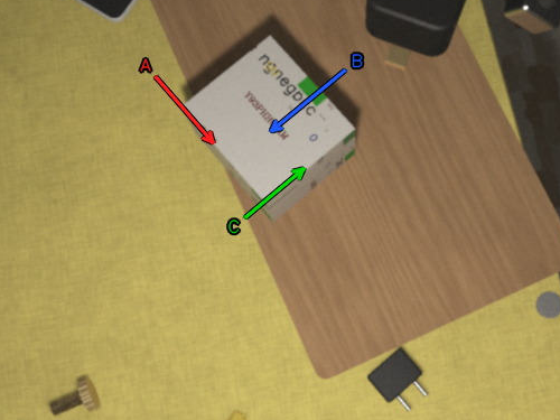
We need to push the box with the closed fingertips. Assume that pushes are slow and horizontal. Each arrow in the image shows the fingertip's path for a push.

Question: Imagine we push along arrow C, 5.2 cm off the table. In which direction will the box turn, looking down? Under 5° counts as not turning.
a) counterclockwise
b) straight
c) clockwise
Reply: a
